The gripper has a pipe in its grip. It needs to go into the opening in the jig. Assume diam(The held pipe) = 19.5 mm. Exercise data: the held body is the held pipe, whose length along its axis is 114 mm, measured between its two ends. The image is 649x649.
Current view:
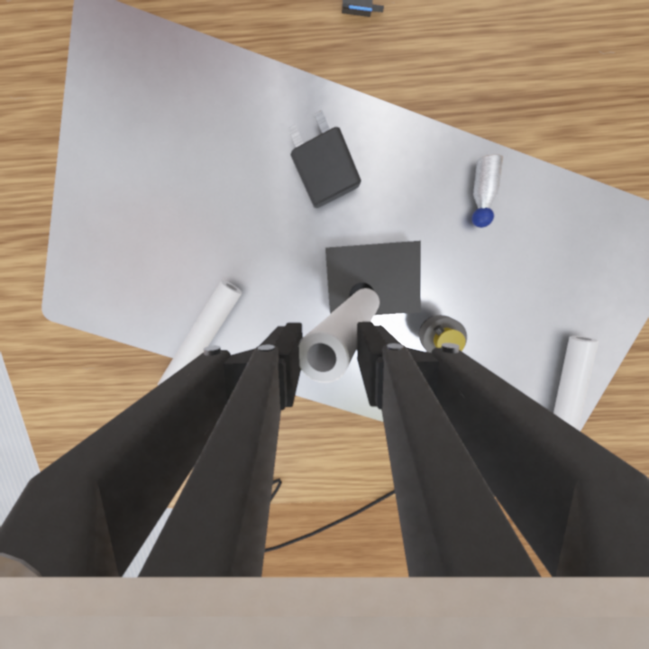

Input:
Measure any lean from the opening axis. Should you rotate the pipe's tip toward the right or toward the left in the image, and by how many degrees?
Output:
Toward the left, 14.8°
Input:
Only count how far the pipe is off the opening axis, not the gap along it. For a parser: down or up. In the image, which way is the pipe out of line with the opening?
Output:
down
